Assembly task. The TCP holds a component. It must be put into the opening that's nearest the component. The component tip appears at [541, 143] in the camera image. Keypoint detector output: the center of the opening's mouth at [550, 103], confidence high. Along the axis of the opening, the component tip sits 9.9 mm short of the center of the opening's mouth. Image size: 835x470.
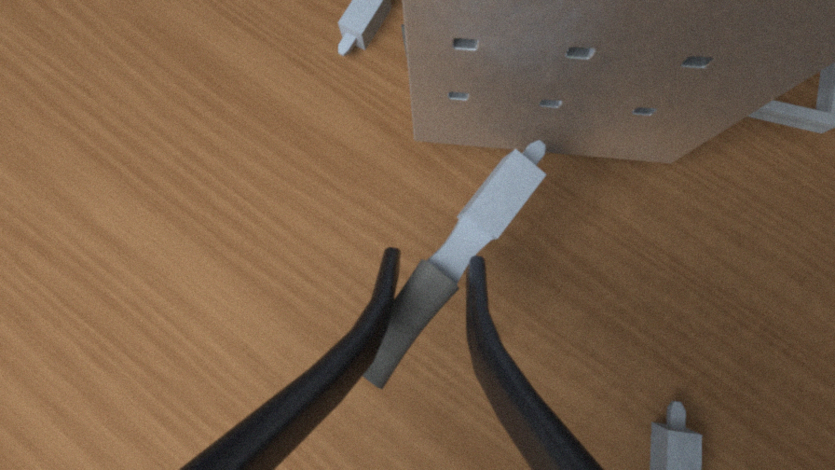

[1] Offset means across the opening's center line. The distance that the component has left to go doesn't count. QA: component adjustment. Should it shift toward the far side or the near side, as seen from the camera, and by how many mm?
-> Far side, 0.8 mm
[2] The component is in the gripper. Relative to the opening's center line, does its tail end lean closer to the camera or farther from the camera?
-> Closer
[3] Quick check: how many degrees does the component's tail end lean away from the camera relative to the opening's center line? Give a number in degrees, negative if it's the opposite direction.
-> -10.0
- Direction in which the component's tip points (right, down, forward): [0.62, -0.77, 0.15]
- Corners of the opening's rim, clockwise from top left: [542, 99], [562, 101], [558, 107], [539, 105]
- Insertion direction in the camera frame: [0.10, -0.98, 0.17]
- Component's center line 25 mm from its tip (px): [474, 229]
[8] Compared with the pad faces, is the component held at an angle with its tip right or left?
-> Right
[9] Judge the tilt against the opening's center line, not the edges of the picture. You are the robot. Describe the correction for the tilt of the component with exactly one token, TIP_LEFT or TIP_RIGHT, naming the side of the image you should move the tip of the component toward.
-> TIP_LEFT
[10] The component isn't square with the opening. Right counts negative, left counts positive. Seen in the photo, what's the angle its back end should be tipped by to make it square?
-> -30.9°
